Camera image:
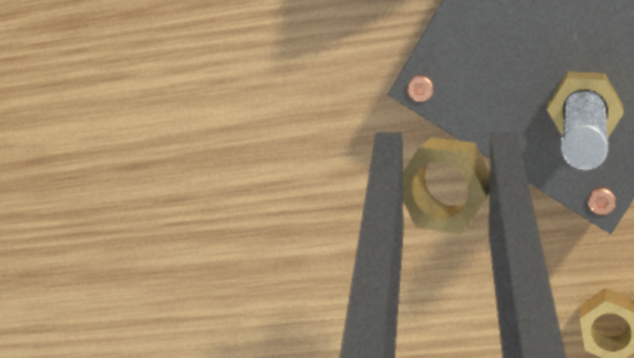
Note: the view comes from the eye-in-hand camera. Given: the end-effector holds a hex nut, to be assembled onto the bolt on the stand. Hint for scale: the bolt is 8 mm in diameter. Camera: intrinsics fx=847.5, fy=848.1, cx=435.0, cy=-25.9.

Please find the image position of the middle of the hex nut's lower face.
(451, 178)
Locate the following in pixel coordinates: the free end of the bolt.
(584, 147)
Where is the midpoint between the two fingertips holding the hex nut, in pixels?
(446, 181)
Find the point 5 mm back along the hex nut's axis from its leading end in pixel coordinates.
(443, 187)
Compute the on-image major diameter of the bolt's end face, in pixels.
47
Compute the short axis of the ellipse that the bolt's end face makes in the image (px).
44
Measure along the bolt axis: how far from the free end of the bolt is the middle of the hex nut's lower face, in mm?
8 mm
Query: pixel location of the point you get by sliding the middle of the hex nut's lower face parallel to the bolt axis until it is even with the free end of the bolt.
(459, 162)
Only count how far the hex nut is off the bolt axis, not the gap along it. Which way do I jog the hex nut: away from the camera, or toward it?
toward
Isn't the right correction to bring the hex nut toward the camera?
Yes
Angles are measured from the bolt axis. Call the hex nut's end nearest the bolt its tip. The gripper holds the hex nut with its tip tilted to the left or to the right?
The tip is tilted to the right.
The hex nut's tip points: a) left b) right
b
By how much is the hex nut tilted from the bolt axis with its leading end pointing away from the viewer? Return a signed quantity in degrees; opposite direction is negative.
+1
